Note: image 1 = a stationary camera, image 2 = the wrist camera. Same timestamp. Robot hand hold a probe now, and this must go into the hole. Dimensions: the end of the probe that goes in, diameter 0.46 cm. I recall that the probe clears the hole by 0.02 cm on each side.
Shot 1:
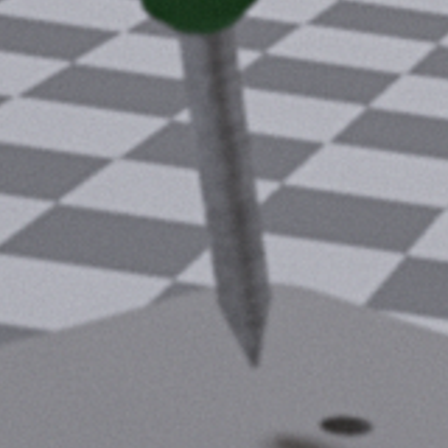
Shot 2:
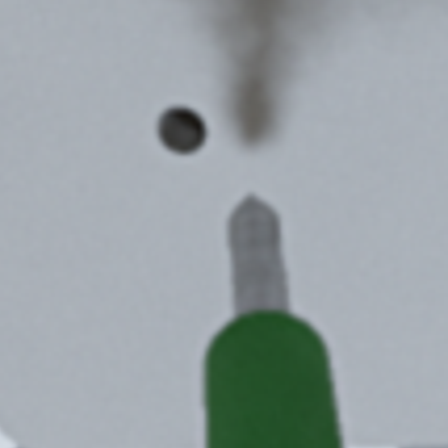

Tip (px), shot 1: (254, 366)
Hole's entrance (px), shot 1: (346, 426)
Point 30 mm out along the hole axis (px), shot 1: (373, 110)
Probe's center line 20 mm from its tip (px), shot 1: (225, 168)
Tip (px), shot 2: (251, 197)
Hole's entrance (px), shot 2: (181, 130)
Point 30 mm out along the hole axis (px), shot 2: (86, 262)
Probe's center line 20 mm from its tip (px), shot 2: (259, 283)
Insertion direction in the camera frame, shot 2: [0.26, -0.37, 0.89]
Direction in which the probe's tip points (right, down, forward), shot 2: [0.00, -0.34, 0.94]
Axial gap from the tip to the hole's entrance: 6.3 mm
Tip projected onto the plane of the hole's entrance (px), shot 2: (266, 171)
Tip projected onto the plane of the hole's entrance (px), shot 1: (249, 431)

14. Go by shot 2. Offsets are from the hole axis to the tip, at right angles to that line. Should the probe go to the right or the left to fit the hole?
It should go to the left.

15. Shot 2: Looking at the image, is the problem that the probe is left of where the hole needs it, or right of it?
It's right of it.

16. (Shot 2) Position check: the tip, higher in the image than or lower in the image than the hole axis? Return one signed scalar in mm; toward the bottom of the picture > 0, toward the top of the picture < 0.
3.2

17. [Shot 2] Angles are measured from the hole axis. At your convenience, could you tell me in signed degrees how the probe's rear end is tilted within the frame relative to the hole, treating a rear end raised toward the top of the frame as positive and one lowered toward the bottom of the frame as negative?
+3°
